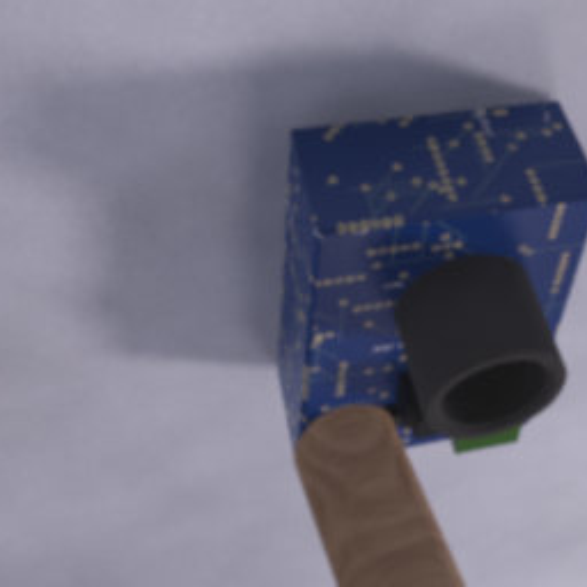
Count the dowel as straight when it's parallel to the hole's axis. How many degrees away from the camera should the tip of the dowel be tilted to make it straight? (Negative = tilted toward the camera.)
-7°
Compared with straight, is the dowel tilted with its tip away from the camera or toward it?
It's tilted with its tip away from the camera.
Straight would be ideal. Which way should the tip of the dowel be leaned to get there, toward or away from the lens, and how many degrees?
Toward the lens, 7°
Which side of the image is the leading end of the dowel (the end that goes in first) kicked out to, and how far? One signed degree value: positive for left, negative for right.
8°
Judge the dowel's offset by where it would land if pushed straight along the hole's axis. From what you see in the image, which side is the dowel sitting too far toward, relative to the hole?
The left
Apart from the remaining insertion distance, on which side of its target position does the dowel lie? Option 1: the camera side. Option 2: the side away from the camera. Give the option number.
1
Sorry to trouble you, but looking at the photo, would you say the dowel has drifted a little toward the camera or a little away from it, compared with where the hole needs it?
toward
